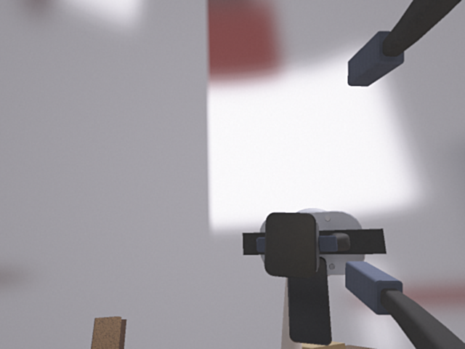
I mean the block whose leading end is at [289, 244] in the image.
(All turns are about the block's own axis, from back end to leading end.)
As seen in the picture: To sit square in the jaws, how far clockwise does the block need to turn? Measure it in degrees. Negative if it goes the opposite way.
-4

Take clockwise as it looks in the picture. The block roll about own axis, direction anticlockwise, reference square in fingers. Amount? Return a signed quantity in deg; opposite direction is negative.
-4

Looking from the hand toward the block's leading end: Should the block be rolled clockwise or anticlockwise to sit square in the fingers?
clockwise
